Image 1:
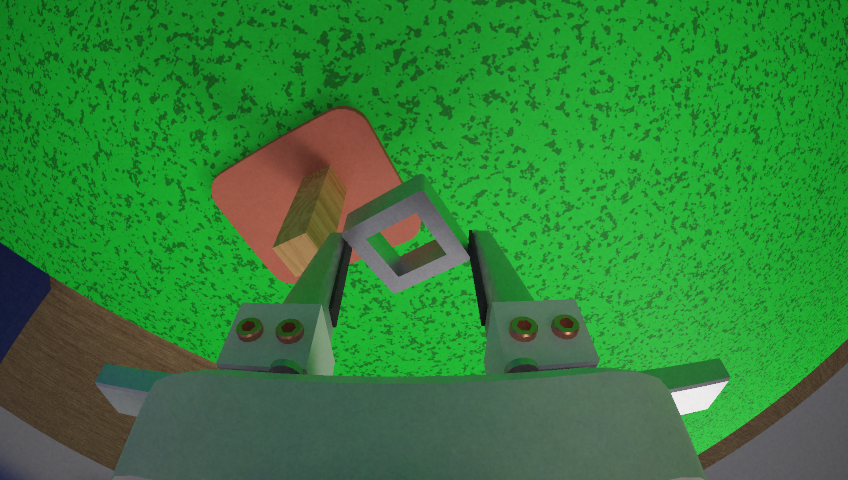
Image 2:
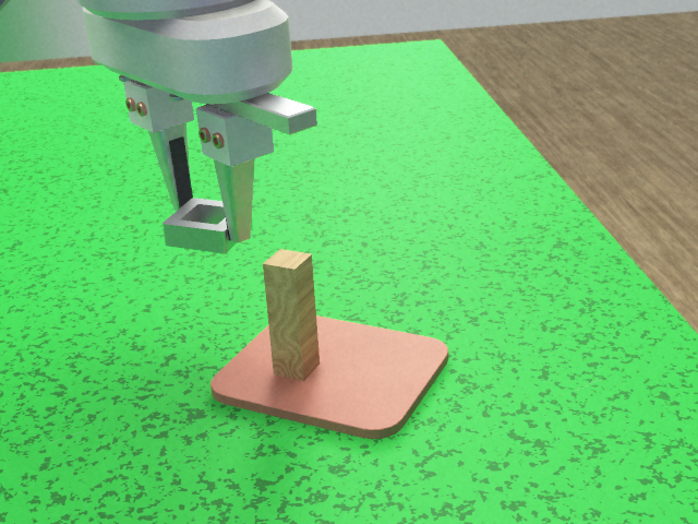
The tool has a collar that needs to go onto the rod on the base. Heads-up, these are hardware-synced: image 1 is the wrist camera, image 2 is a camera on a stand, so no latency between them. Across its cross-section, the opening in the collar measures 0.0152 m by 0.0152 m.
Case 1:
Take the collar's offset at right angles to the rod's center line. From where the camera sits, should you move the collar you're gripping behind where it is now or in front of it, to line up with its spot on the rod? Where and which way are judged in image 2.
In front
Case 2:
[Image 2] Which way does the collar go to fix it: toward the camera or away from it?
Toward the camera, 22 mm.
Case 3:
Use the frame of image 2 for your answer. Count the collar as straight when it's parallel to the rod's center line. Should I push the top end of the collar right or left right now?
Left
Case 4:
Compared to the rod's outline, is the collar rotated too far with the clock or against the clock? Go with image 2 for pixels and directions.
against
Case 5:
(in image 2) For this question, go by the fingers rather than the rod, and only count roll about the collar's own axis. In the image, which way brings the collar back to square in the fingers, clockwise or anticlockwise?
clockwise
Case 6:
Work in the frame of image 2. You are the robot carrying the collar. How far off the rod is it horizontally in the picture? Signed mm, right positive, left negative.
-27 mm
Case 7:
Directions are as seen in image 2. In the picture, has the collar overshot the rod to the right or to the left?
It has overshot to the left.
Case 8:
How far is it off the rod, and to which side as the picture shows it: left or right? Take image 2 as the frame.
27 mm to the left
